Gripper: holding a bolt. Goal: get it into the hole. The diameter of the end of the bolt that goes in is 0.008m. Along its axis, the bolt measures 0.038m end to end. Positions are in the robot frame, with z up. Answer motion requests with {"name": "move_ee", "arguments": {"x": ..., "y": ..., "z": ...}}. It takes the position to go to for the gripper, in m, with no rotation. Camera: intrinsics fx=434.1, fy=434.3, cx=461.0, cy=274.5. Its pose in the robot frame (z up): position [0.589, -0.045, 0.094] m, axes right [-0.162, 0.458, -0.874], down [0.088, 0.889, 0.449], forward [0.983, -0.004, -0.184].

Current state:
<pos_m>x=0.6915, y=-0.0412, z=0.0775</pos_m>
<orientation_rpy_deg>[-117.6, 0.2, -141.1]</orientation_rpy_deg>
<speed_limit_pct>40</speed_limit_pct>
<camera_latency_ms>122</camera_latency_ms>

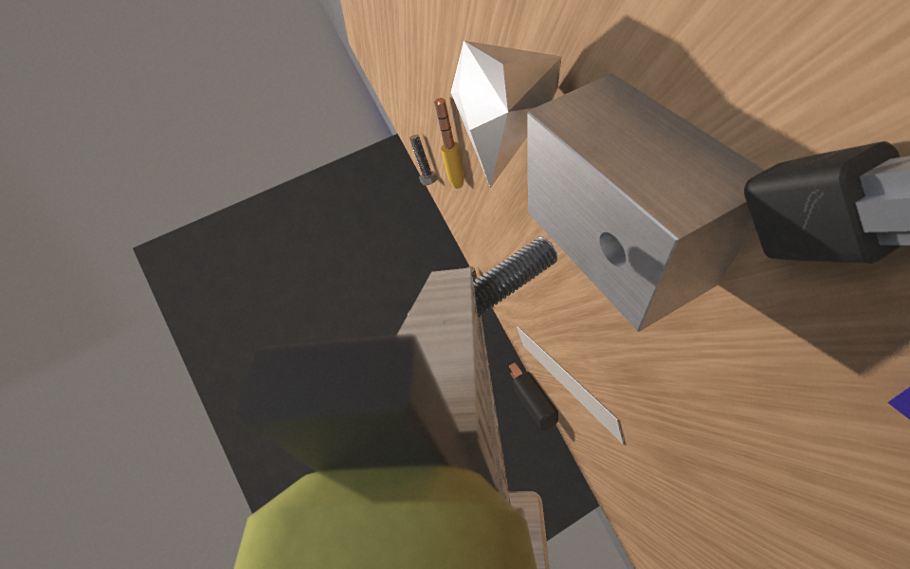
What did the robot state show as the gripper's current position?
x=0.6915, y=-0.0412, z=0.0775
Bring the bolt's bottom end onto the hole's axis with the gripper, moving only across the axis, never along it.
{"name": "move_ee", "arguments": {"x": 0.6865, "y": -0.0340, "z": 0.0775}}
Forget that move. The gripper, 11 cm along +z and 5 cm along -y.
{"name": "move_ee", "arguments": {"x": 0.6915, "y": -0.0912, "z": 0.1875}}
